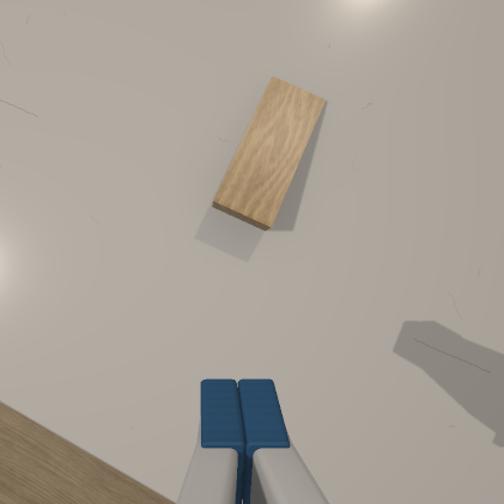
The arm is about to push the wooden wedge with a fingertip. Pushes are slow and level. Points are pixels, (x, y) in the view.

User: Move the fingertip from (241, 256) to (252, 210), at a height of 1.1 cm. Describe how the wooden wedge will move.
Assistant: It slides along with almost no turn.

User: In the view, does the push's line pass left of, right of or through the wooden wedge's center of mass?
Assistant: Through it

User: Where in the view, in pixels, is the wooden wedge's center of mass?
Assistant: (262, 167)

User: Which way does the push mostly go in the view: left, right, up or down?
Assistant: up
